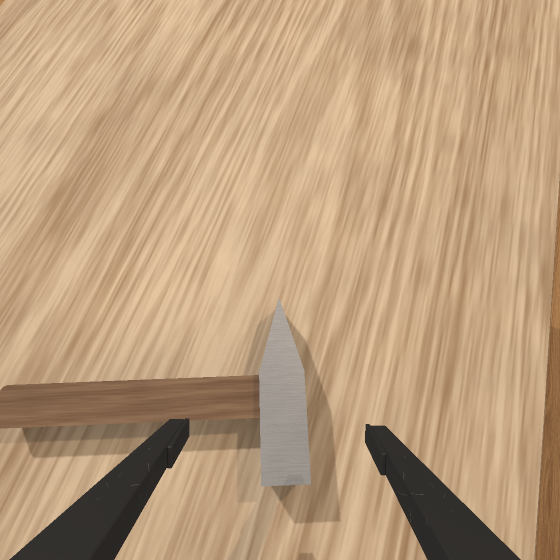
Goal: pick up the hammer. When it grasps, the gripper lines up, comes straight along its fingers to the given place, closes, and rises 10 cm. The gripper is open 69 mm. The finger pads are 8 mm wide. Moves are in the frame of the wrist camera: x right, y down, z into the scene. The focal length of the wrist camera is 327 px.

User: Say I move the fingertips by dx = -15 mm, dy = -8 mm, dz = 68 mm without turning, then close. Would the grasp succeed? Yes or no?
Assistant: Yes
